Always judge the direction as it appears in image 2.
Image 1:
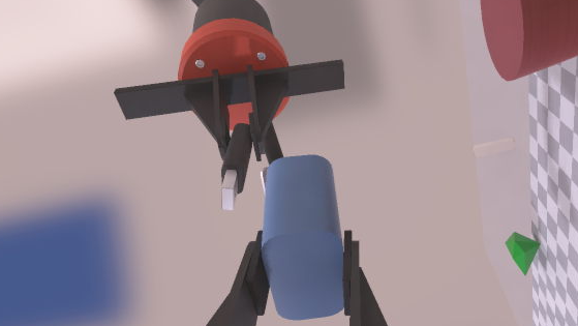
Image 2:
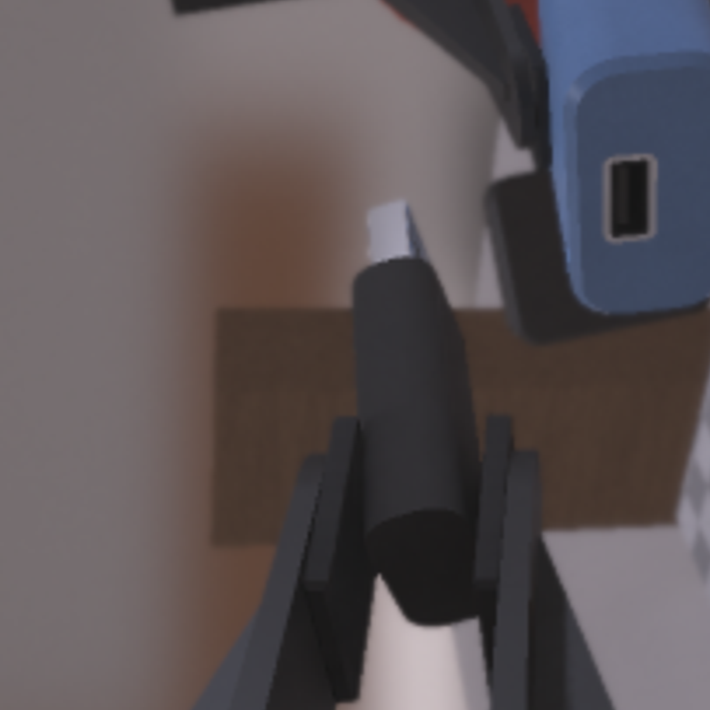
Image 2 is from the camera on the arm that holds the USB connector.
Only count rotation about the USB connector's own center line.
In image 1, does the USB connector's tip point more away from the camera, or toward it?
Toward
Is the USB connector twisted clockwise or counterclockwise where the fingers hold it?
Counterclockwise
